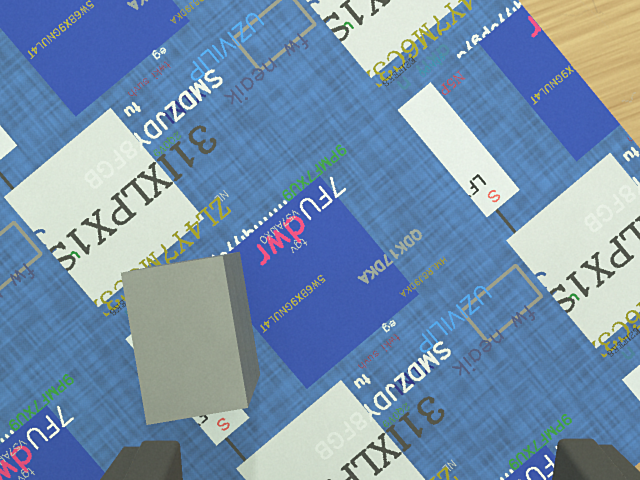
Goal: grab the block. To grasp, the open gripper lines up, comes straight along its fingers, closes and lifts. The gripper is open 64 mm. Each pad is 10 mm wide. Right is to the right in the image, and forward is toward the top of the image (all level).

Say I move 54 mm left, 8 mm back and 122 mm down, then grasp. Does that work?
Yes

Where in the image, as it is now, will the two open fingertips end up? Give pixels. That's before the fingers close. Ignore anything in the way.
(126, 352) and (282, 352)

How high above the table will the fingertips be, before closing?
26 mm

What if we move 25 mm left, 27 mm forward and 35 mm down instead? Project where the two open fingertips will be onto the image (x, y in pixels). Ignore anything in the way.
(116, 291) and (383, 291)

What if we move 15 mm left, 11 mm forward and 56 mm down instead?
(180, 341) and (406, 341)

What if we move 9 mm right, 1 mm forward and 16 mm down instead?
(245, 426) and (555, 425)

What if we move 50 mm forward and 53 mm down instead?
(231, 201) and (461, 202)

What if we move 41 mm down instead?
(224, 395) and (475, 394)
